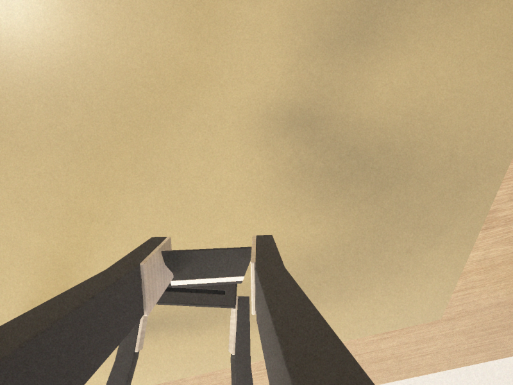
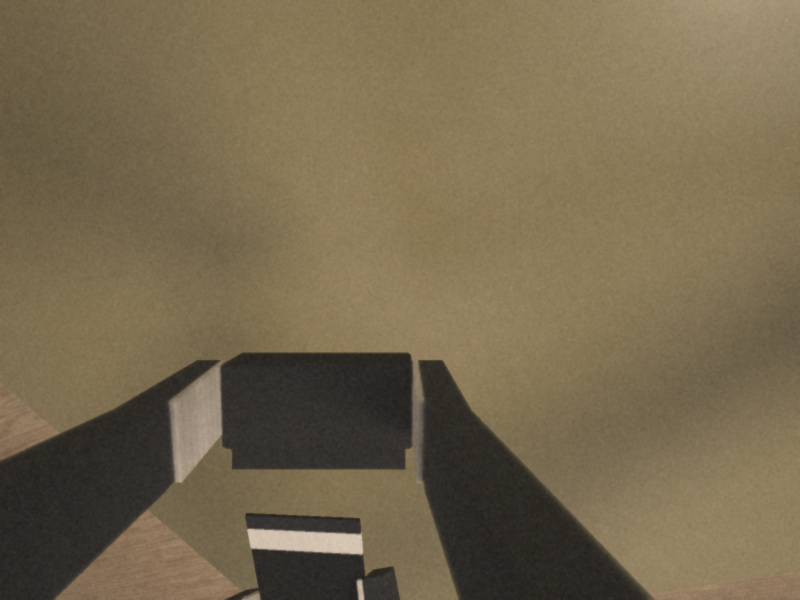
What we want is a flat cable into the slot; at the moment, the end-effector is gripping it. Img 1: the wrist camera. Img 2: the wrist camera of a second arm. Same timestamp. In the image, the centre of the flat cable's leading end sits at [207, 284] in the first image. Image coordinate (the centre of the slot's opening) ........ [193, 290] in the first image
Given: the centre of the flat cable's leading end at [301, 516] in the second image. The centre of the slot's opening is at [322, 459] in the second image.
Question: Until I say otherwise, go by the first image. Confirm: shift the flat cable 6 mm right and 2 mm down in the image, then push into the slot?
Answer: No. That move goes the wrong way. Tilt the flat cable's rear end 2.2 deg right and 13.7 deg down in the image, pivoting on its leading end. Roll it 7.0 deg clockwise, as seen from its rear end. Move the flat cable 6 mm left and 2 mm down in the image. Then guide it straight in.
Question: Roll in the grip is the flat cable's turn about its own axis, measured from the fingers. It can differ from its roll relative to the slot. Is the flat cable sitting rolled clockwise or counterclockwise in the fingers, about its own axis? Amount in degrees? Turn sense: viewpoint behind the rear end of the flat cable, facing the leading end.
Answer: Counterclockwise, 5.6 deg
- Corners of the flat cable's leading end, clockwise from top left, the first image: [173, 285], [240, 281], [241, 283], [173, 288]
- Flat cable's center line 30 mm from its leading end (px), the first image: [209, 260]
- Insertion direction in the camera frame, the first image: [-0.19, 0.30, 0.94]
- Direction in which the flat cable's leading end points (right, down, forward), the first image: [-0.14, 0.52, 0.84]
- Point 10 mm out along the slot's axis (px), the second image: [323, 501]
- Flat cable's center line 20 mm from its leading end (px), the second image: [310, 581]
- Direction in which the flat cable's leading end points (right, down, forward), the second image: [-0.05, -0.95, -0.31]
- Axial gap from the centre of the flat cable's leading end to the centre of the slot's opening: 15 mm
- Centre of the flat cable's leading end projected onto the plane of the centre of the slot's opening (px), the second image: [300, 455]
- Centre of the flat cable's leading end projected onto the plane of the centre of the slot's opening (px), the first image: [206, 285]
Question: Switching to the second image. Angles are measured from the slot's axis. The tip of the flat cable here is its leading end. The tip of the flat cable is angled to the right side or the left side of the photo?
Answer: It is angled to the left side.
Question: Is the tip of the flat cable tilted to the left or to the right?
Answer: The tip is tilted to the left.
